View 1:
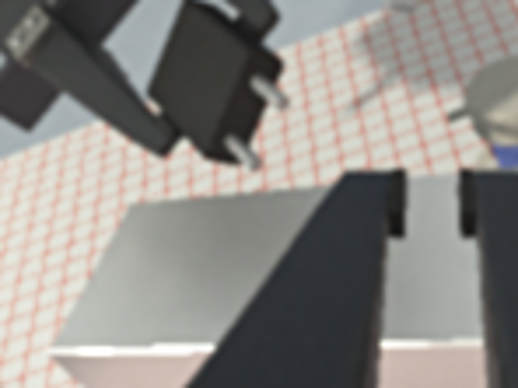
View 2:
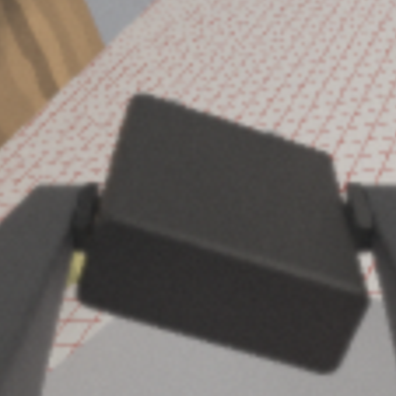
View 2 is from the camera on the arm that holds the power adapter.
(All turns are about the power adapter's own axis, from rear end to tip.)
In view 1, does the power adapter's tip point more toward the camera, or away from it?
Toward

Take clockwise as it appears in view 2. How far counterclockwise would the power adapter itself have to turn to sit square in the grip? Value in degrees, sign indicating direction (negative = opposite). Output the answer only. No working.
19
